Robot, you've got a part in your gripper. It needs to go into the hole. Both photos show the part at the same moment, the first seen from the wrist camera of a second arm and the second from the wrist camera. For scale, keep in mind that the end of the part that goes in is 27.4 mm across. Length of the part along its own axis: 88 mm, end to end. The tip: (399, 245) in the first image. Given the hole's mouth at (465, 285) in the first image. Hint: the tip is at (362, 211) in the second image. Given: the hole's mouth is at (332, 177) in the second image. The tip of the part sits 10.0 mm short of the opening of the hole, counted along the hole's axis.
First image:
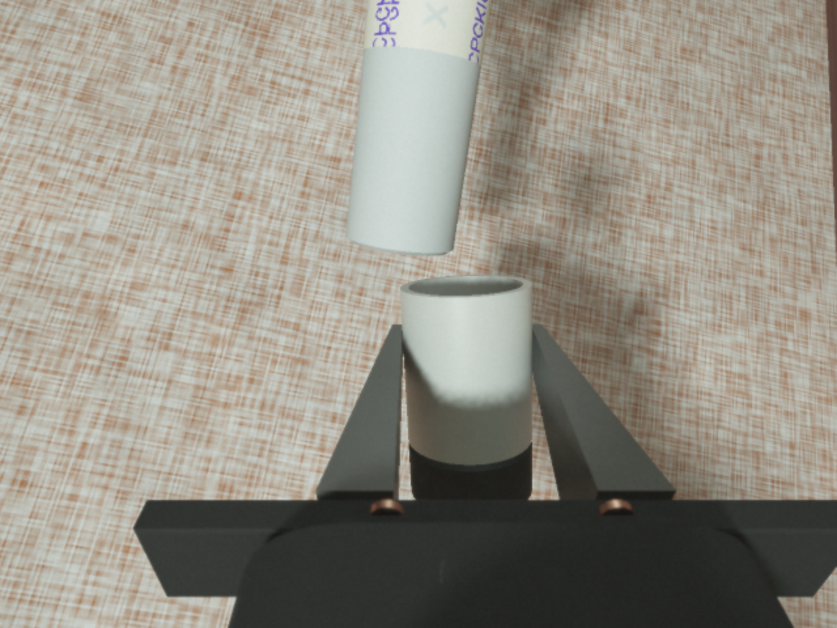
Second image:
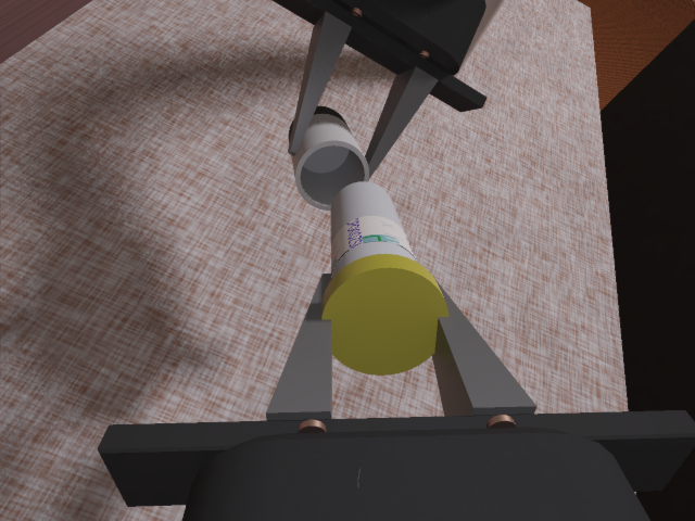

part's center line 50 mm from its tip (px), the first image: (426, 29)
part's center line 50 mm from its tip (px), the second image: (372, 261)
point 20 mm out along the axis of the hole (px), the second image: (339, 197)
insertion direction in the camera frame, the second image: [-0.16, -0.55, 0.82]
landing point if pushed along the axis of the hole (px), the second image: (357, 201)
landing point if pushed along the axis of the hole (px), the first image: (401, 284)
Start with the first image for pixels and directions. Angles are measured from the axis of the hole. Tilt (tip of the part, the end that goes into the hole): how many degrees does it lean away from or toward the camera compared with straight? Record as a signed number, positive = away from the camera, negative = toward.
4°
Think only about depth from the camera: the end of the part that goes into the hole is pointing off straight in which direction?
Away from the camera
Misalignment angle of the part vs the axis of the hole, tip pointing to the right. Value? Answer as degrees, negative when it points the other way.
-10
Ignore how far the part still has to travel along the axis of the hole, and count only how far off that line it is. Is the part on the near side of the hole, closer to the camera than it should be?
No
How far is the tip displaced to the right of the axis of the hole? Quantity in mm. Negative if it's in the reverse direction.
-16
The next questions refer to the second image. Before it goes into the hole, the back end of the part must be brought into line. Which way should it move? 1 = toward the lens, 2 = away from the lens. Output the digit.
2
